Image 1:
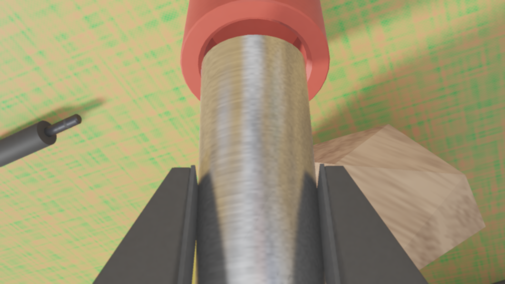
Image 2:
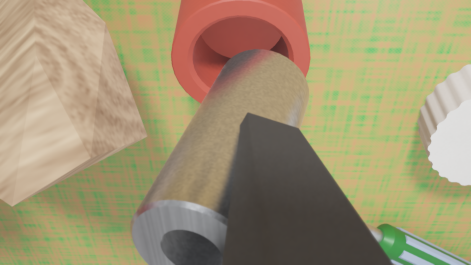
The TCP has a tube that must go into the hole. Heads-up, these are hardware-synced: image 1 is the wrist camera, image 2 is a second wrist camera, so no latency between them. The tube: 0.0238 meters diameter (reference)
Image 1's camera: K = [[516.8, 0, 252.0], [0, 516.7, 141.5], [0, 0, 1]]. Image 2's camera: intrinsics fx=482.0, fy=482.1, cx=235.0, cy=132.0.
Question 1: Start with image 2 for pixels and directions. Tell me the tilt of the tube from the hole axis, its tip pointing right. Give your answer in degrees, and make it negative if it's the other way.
15.0
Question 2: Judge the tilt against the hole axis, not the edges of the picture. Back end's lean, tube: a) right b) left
b
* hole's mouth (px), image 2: [240, 62]
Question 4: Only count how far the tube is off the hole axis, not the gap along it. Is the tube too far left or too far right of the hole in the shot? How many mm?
Right, 5.9 mm
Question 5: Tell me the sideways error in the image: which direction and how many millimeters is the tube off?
Right, 5.9 mm
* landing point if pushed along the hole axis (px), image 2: [262, 69]
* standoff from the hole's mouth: 0.0093 m
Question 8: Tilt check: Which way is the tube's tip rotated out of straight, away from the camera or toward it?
The tip is rotated 5.8° away from the camera.
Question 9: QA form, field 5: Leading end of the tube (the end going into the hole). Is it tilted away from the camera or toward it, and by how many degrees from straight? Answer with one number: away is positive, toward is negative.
5.8°
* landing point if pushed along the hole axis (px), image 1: [253, 45]
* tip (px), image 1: [253, 69]
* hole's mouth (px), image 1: [255, 66]
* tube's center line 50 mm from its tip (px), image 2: [197, 238]
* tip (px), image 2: [263, 90]
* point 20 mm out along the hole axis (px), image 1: [255, 121]
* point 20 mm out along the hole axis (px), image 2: [239, 111]
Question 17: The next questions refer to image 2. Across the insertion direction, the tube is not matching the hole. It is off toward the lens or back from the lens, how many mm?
Back from the lens, 2.3 mm.
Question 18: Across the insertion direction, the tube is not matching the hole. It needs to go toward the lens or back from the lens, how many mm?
Toward the lens, 2.3 mm.
